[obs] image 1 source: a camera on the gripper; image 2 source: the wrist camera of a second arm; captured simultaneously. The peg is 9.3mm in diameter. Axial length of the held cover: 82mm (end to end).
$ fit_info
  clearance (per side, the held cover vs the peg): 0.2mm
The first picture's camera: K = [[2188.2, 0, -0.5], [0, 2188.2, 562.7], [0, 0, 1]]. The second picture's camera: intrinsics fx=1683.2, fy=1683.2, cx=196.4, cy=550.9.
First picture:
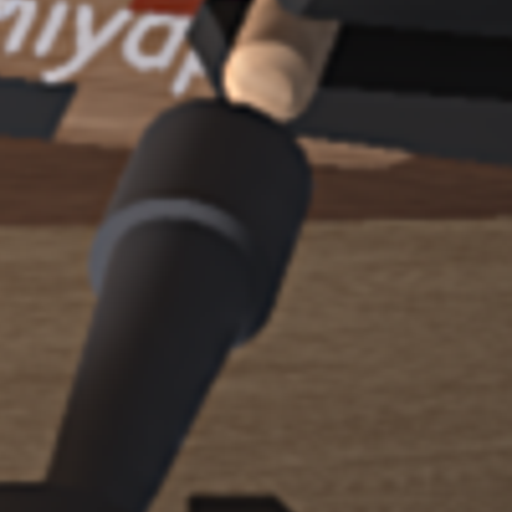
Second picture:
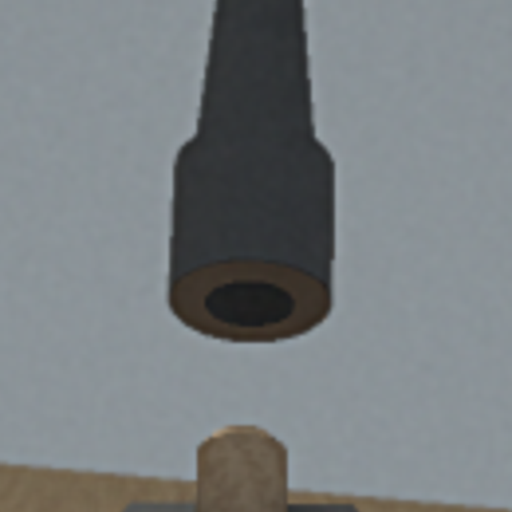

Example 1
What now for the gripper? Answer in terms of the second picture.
Shift the held cover 0.7 mm to the left and 0.7 mm toward the viewer. Then guide it straight on.
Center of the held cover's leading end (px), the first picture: (223, 174)
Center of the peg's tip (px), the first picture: (264, 91)
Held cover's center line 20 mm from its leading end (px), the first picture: (173, 299)
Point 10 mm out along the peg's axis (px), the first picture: (241, 147)
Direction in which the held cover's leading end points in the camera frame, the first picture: [0.29, -0.68, 0.67]
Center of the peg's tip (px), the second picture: (242, 436)
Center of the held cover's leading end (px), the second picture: (249, 304)
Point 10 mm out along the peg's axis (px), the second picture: (242, 351)
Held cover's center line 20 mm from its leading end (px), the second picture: (254, 147)
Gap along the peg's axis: 16.1 mm
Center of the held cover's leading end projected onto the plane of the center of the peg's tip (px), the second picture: (248, 440)
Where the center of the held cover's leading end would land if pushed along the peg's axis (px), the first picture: (261, 83)

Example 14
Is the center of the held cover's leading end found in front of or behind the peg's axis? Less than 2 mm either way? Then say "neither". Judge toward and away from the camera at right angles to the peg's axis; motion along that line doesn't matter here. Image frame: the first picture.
neither

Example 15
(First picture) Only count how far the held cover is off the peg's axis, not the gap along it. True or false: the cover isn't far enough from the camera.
True
